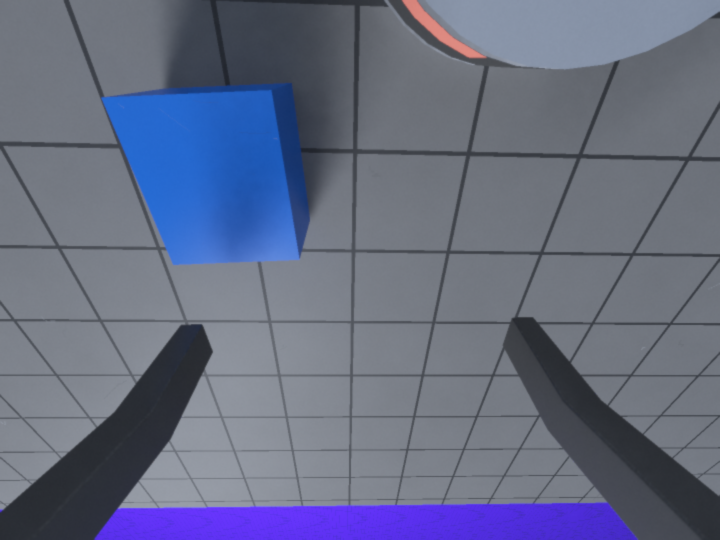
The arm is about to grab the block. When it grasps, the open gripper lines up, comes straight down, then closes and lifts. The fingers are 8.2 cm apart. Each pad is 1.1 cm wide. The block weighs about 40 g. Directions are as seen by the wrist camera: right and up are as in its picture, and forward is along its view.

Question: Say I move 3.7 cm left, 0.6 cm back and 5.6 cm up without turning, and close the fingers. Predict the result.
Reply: It's held firmly, and lifts cleanly.
